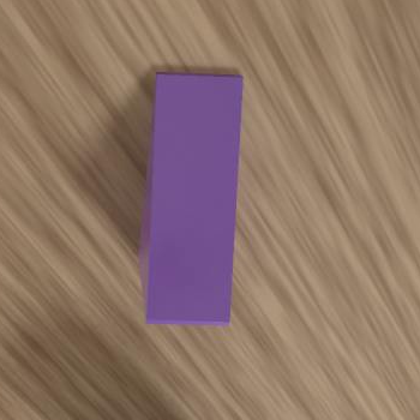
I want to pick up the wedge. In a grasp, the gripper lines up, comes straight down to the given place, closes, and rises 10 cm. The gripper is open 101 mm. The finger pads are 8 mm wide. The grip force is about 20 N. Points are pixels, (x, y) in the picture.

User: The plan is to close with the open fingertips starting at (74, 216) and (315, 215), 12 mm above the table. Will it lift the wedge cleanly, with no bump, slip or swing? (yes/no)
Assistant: yes
